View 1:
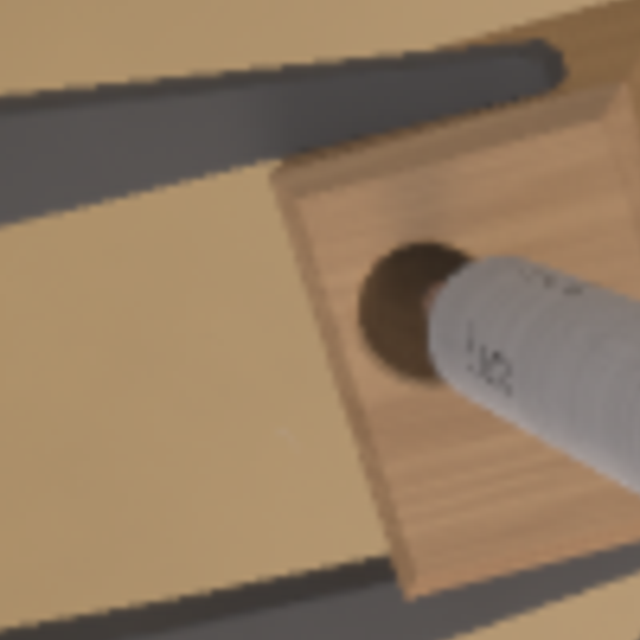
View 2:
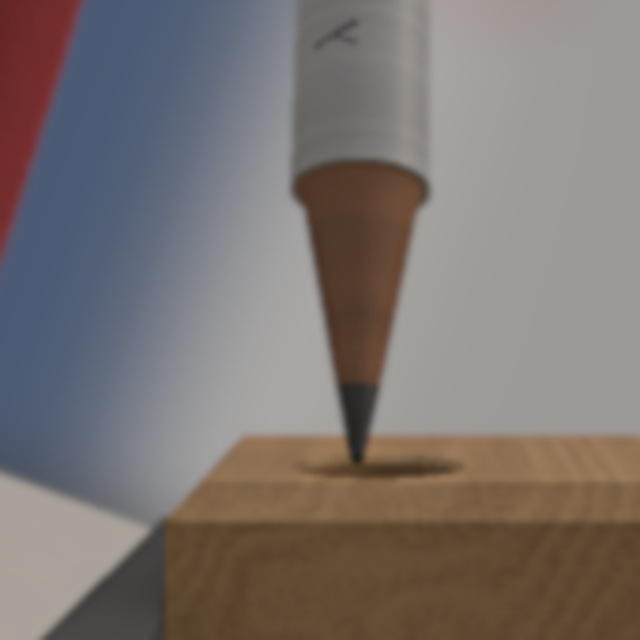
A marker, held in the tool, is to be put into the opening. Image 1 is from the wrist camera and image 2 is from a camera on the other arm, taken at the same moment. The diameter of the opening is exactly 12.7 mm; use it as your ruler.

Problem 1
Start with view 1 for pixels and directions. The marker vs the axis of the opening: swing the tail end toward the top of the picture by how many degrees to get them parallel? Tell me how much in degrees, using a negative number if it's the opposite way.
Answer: -7

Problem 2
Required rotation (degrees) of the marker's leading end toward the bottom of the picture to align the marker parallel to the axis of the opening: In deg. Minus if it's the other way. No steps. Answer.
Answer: -7

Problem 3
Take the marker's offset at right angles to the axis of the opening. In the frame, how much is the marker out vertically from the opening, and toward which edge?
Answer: 1.8 mm, toward the top edge

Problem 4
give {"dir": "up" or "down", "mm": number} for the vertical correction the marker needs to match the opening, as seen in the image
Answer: {"dir": "down", "mm": 1.8}

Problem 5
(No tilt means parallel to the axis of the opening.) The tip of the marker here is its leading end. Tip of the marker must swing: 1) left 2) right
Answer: 2

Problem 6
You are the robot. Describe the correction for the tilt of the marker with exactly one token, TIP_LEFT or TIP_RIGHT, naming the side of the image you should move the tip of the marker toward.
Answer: TIP_RIGHT

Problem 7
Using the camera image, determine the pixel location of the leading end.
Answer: (426, 295)

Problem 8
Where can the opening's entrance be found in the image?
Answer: (427, 313)

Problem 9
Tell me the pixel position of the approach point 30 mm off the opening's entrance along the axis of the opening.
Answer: (354, 414)

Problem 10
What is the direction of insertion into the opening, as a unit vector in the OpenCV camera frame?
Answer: [0.02, -0.20, 0.98]

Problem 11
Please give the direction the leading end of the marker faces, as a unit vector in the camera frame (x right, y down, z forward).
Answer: [-0.41, -0.06, 0.91]

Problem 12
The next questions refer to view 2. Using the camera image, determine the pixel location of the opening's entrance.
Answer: (378, 466)

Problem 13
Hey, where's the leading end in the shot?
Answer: (356, 460)

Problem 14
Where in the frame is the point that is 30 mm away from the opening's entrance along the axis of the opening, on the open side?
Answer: (377, 83)

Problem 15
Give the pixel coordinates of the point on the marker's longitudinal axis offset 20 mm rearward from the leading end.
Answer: (360, 233)

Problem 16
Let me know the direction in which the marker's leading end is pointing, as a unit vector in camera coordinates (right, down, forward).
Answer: [0.00, 0.92, -0.38]

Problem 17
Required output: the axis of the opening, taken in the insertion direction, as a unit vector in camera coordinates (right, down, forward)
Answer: [0.00, 1.00, 0.07]

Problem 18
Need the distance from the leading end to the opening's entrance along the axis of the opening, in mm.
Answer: 0.4

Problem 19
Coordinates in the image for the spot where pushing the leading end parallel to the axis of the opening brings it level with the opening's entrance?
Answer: (356, 465)

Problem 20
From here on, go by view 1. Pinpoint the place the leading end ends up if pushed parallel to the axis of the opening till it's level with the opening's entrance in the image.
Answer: (427, 293)

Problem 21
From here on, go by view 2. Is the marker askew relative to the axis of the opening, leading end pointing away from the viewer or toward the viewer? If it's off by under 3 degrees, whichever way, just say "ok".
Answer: toward

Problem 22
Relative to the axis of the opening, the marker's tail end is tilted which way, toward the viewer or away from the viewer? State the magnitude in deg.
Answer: 26 degrees away
